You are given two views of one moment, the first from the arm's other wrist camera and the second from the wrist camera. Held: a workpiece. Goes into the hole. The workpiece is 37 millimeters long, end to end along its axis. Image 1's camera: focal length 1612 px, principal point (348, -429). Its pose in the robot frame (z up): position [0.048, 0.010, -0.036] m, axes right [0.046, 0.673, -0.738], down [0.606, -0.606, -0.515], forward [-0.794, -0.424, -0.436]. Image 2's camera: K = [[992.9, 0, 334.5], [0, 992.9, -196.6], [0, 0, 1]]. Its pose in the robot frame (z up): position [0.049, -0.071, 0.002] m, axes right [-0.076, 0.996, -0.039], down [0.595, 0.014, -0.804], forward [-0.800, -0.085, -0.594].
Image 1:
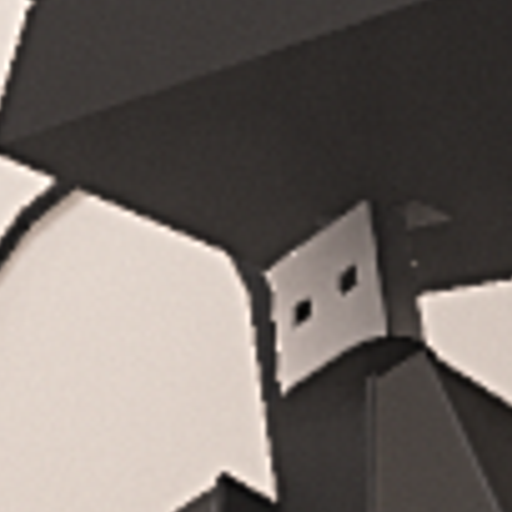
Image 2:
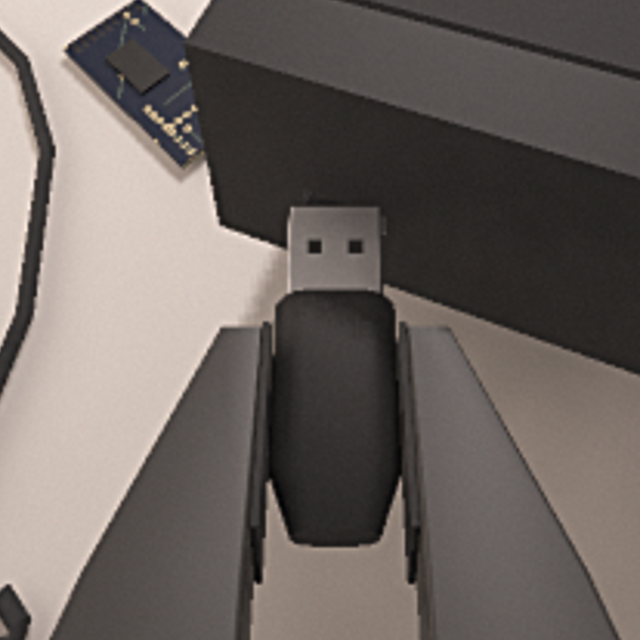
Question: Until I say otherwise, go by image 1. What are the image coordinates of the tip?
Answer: (337, 240)

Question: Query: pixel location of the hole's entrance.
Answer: (381, 219)

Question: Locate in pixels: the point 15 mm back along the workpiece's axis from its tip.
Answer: (359, 420)

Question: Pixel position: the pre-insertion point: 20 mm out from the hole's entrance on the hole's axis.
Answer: (346, 480)

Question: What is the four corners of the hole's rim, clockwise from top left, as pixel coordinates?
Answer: (313, 220), (410, 198), (452, 218), (354, 239)

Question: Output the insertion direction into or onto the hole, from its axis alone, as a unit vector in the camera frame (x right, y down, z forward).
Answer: [0.15, -0.76, 0.64]

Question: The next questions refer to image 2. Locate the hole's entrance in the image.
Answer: (344, 212)

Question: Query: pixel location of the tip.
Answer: (334, 214)

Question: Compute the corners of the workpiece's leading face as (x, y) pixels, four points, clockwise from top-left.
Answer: (290, 205), (379, 205), (378, 222), (290, 222)

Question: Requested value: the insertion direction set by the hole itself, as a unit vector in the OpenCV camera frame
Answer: [0.36, -0.57, 0.74]

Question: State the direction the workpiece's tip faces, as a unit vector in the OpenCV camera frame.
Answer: [0.00, -0.62, 0.79]

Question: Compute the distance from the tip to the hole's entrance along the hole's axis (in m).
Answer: 0.0032 m

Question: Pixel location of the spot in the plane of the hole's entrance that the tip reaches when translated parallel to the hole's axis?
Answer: (343, 194)

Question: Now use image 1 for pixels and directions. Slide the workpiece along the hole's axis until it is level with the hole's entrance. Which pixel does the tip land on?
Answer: (342, 202)

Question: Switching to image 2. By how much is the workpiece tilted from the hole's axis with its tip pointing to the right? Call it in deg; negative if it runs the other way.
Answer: -21

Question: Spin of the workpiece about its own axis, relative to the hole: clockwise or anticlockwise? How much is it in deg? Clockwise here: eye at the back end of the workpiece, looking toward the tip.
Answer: clockwise, 3°

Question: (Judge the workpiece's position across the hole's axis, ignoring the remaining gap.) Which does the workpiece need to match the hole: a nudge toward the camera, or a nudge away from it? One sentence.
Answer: It needs a nudge away from the camera.

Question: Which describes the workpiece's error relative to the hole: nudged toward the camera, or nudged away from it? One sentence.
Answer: It's nudged toward the camera.

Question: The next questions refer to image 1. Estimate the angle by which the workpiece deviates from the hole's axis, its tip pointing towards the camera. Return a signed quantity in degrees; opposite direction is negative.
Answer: -16

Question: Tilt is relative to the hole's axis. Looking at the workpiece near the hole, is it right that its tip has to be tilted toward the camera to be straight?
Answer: Yes
